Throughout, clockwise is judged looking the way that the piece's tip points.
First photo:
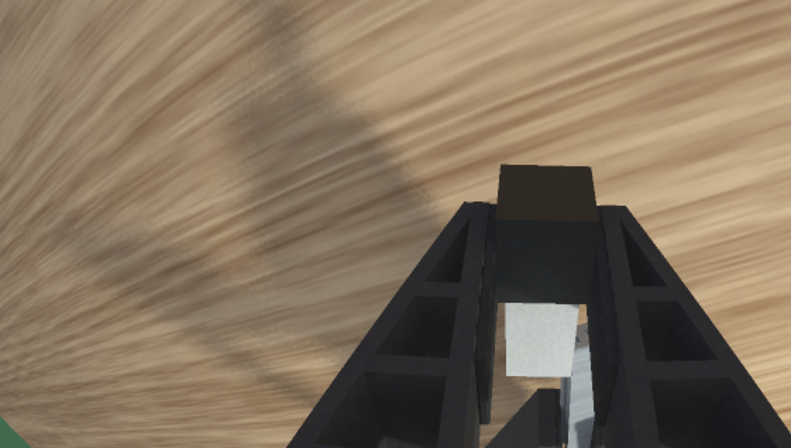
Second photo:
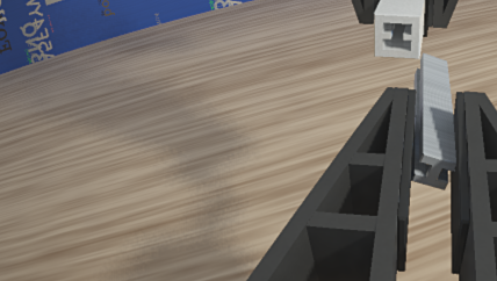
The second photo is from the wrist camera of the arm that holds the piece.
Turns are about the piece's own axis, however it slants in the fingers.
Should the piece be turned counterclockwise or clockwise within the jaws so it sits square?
counterclockwise
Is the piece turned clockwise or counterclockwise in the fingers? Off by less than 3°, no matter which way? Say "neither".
clockwise
